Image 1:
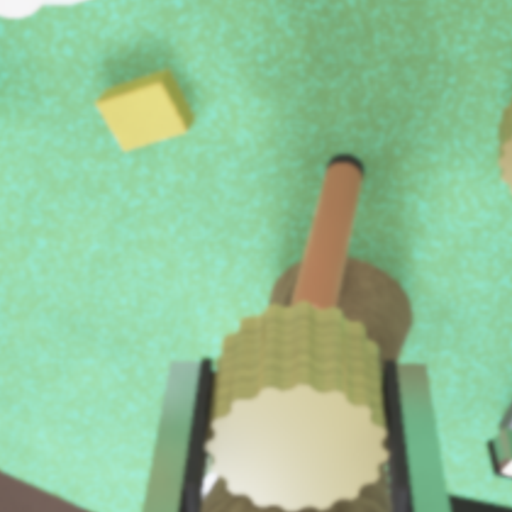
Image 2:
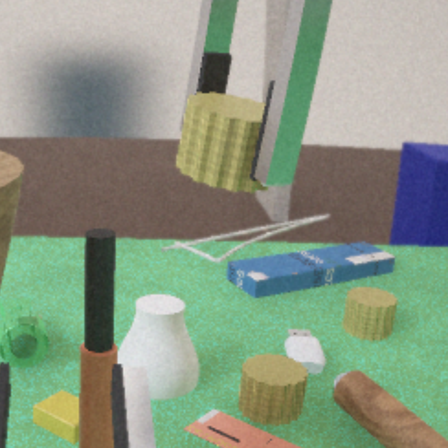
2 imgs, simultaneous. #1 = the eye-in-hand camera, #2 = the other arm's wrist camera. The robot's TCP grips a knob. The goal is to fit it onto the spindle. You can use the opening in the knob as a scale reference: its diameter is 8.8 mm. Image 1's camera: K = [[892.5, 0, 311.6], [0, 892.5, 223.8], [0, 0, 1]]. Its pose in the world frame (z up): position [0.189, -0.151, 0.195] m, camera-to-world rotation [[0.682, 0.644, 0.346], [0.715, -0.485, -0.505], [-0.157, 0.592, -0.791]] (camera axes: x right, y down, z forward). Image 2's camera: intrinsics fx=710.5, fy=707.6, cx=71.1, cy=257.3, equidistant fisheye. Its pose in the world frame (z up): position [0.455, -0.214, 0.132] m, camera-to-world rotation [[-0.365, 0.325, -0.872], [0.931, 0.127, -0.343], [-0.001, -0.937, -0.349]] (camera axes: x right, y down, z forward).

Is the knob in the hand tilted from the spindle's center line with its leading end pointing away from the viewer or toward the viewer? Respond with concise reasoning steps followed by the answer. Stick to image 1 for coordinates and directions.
If it were straight, the knob would be seen about 47° from end-on
It's seen about 43° from end-on
Its tail end leans 47 - 43 = 4° toward the viewer, so its leading end points away from the viewer
Final answer: away

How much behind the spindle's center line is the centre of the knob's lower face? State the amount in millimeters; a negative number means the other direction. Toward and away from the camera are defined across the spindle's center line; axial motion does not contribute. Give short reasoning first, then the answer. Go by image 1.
Image 1: leading end at [298, 365], spindle at [283, 432]
Image 2: leading end at [225, 172], spindle at [100, 233]
Let g be the gap along the axis, d the offset away from image 1's camera, and s the offset to the right in image 1
s ≈ -0.2 mm
In image 1 it looks -11.8 mm out along the axis: 0.78 g + 0.63 d = -11.8
In image 2 it looks 35.5 mm across the axis (right is positive): -0.95 d + 0.3 s = 35.5
Solving: g = 15.1 mm, d = -37.4 mm
Final answer: -37.4
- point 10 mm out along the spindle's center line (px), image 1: [275, 470]
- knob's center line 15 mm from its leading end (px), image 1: [297, 428]
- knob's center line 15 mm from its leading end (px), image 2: [235, 123]
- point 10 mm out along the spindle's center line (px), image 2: [100, 198]
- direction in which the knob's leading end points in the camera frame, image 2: [-0.12, 0.88, 0.46]
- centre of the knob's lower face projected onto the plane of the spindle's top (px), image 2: [221, 222]
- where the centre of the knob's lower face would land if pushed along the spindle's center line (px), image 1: [312, 308]
